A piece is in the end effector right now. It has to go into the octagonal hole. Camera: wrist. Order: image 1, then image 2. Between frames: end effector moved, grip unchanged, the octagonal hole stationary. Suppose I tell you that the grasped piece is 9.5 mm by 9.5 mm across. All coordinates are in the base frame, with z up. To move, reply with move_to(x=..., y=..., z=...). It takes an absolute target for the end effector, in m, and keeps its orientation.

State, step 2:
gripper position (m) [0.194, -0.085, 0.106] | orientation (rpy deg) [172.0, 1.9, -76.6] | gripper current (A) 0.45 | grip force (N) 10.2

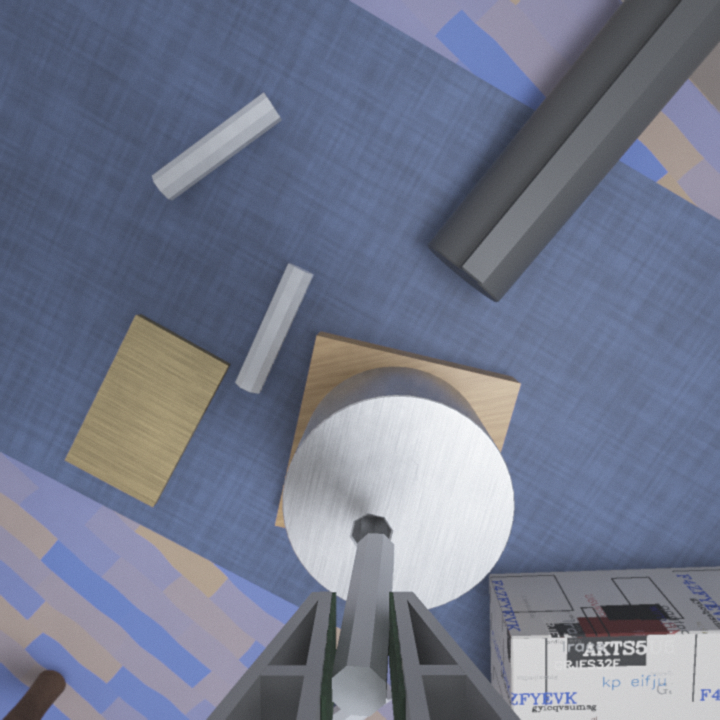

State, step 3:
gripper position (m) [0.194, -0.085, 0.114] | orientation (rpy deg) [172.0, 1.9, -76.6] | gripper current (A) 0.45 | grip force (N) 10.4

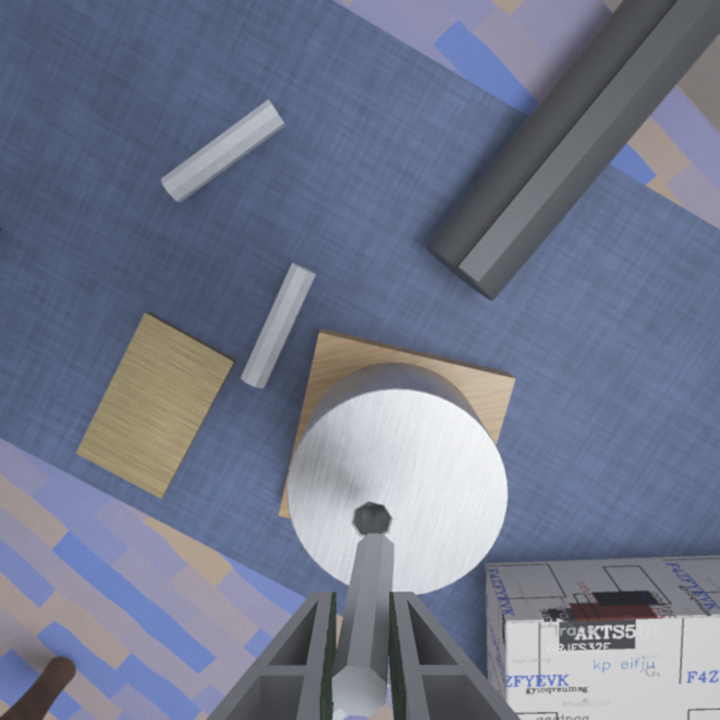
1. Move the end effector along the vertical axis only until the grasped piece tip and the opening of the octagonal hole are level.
move_to(x=0.194, y=-0.085, z=0.086)
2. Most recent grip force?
10.4 N
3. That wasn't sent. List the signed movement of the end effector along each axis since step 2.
[0.000, 0.000, 0.008]
